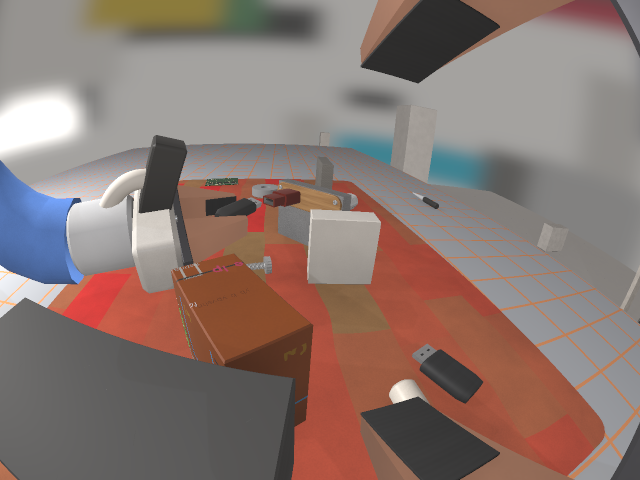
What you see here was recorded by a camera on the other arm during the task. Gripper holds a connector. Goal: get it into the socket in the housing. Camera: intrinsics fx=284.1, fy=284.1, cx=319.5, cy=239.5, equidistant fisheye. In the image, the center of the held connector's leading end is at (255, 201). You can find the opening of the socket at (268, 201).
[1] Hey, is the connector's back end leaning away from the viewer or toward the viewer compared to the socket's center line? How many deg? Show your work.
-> If it were straight, the connector would be seen about 54° from end-on
It's seen about 34° from end-on
Its back end leans 54 - 34 = 20° toward the viewer, so its tip points away from the viewer
Answer: toward, 20°
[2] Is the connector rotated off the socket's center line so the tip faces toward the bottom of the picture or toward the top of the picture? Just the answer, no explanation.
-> up
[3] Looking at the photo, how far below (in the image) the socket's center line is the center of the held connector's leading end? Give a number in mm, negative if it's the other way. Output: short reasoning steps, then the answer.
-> Tip at (255, 201), socket at (268, 201)
Gap along the axis ≈ 11.5 mm
Pushed straight in, it lands at (265, 199)
Its miss has a component of 2.5 px toward the top of the picture
Scale that way ≈ 1.09 px/mm
Offset = 2.5 / 1.09 = 2.3 mm
Answer: -2.3
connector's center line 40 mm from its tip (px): (229, 214)
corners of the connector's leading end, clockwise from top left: (251, 197), (262, 202), (260, 206), (249, 201)
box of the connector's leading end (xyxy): [249, 197, 262, 206]
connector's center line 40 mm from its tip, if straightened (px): (217, 211)
